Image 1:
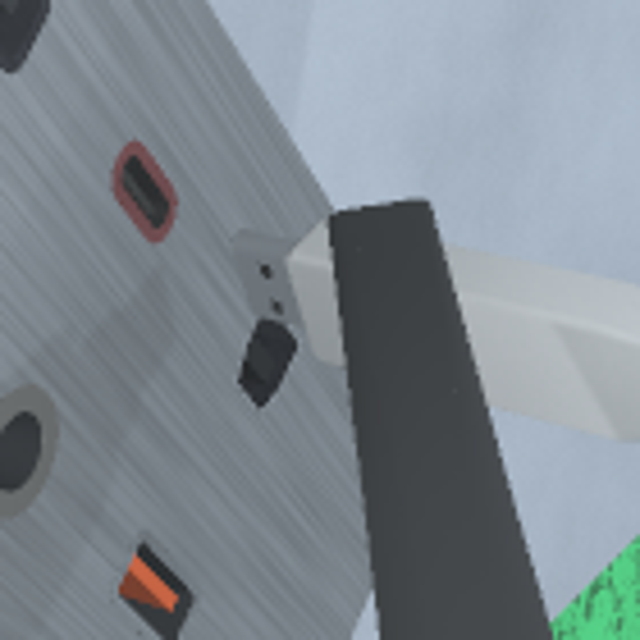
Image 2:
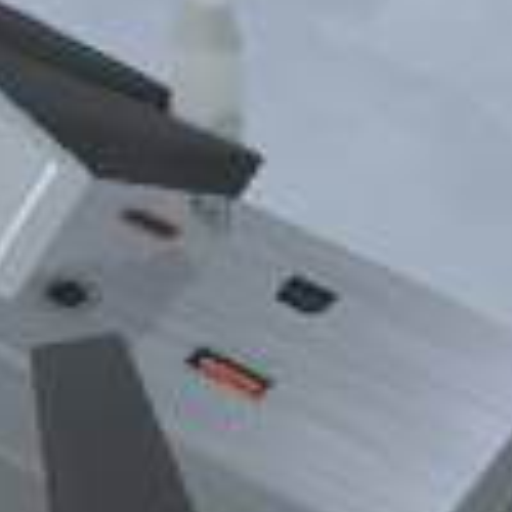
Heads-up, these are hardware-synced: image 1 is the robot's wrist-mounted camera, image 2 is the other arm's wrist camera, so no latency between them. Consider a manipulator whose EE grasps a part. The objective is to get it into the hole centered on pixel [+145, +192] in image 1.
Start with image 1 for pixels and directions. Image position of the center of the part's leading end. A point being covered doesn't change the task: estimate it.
(247, 272)
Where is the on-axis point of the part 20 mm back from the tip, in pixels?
(458, 322)
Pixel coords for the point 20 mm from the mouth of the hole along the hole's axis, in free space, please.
(372, 241)
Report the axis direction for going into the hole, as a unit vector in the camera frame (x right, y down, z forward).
[-0.81, -0.21, 0.55]
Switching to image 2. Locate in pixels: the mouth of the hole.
(149, 223)
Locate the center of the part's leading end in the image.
(210, 223)
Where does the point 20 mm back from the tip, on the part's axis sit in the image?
(207, 113)
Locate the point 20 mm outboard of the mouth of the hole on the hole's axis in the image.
(161, 118)
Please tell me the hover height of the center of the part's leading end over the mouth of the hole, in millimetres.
5 mm
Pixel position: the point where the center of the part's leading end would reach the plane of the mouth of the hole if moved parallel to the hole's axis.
(206, 249)
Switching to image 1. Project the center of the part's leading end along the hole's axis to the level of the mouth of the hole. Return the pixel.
(193, 259)
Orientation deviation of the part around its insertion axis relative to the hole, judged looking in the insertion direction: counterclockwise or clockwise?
clockwise
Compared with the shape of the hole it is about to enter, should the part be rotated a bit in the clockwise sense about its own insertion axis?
No
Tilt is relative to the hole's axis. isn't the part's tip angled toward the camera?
no
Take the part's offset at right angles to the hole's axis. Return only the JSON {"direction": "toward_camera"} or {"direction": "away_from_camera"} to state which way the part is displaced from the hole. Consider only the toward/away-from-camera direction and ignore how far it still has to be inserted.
{"direction": "away_from_camera"}
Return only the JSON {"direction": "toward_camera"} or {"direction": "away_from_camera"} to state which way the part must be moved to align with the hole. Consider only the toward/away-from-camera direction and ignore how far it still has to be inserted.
{"direction": "toward_camera"}
